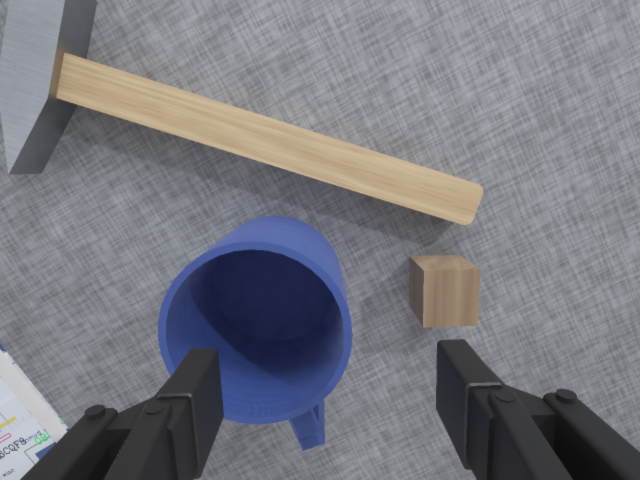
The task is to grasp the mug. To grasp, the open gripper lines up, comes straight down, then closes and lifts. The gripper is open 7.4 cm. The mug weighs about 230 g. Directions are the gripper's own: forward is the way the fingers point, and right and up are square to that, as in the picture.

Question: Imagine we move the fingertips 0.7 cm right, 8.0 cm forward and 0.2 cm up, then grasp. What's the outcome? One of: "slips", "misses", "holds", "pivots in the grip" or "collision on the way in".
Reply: holds
